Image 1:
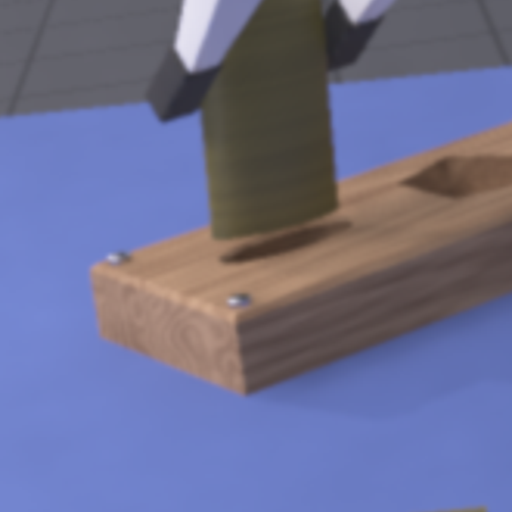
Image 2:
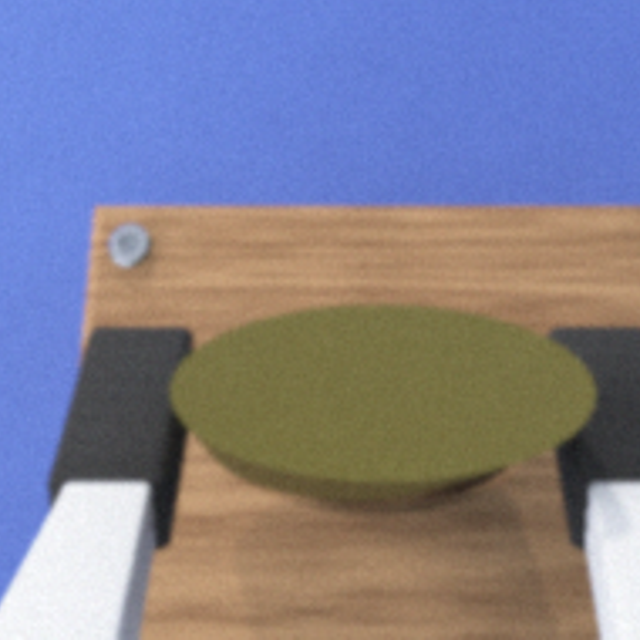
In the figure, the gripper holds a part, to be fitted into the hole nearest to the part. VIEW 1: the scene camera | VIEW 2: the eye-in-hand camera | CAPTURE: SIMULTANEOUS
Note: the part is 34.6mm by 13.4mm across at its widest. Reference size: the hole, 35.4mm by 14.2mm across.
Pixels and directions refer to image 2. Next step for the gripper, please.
Tilt the part's upper end 3 degrees left, pivoting on its lower end. Shift the part 2.8 mm right. Then slide it straight in.
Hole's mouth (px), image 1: [289, 239]
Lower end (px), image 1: [276, 222]
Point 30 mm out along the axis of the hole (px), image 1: [271, 113]
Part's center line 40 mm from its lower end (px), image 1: [261, 49]
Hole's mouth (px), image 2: [375, 439]
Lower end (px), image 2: [352, 437]
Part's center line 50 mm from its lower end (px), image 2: [379, 398]
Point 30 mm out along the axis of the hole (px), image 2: [376, 418]
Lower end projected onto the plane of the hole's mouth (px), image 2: [352, 440]
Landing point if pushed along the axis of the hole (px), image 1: [279, 243]
